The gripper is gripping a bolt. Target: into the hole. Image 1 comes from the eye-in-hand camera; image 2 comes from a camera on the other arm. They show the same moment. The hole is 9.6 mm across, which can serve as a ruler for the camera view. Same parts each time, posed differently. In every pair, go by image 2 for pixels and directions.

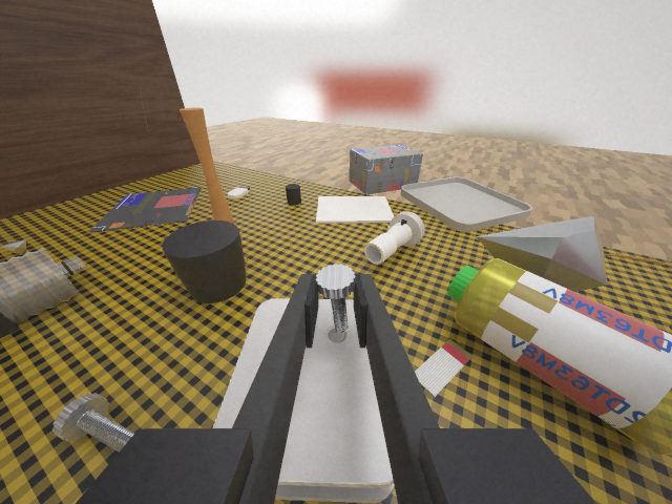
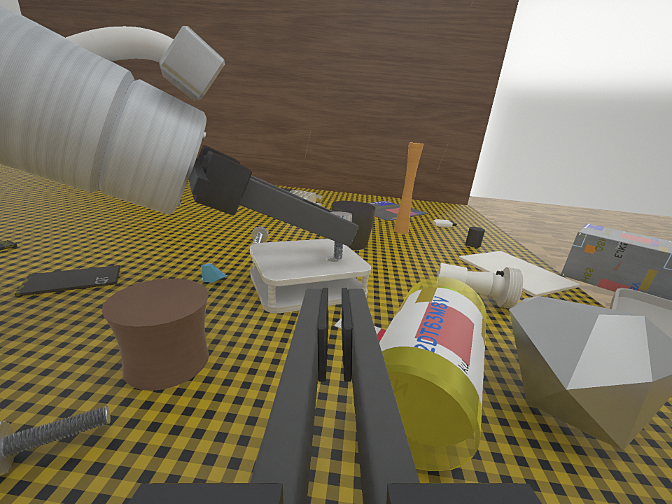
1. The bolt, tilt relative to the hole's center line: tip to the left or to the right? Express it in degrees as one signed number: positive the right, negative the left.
2
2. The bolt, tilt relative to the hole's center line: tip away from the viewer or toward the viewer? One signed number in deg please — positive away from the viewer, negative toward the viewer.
-5
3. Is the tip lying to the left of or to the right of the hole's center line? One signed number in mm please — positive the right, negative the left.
4.1
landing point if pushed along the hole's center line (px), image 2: [337, 259]
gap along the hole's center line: 1.2 mm

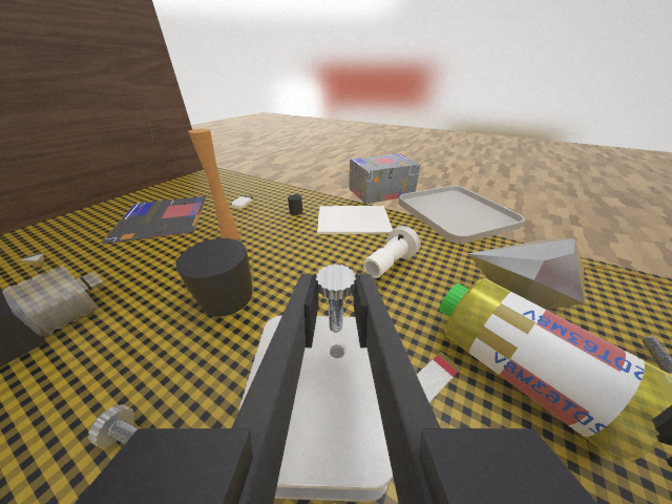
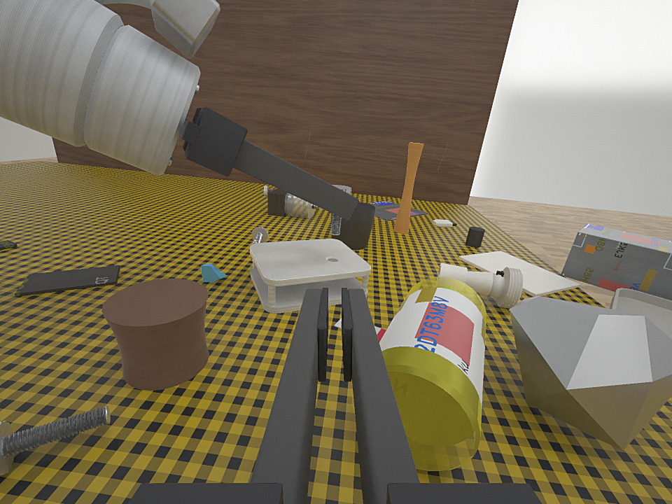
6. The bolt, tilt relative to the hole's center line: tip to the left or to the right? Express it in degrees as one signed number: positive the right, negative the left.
0
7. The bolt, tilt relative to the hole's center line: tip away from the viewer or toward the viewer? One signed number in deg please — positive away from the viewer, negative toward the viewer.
0
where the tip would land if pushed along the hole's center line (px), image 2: [333, 258]
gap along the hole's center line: 22.5 mm

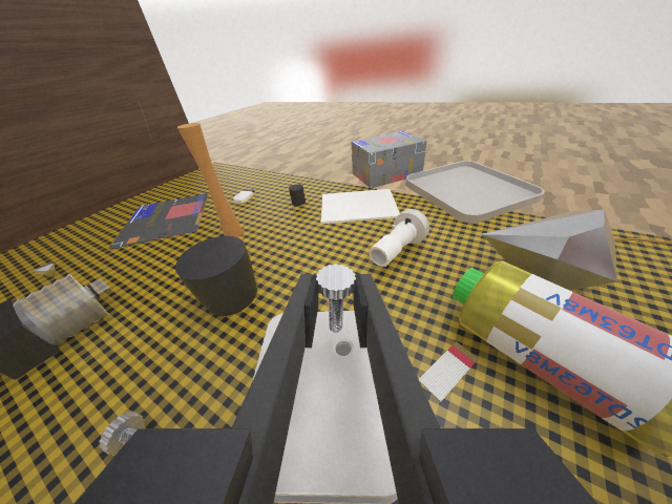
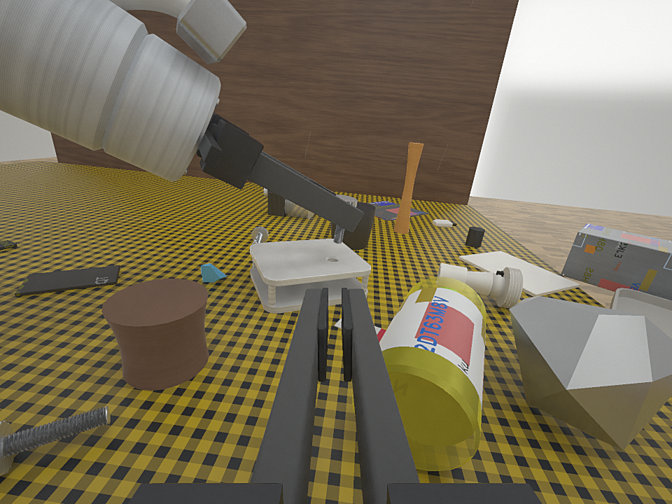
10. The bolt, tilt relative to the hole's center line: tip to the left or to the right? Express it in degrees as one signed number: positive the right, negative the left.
-5
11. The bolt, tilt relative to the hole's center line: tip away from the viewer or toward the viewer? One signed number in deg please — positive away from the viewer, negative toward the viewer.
3
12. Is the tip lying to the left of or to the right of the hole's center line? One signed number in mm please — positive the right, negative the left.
2.6
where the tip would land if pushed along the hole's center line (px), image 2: [336, 257]
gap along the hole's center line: 13.8 mm
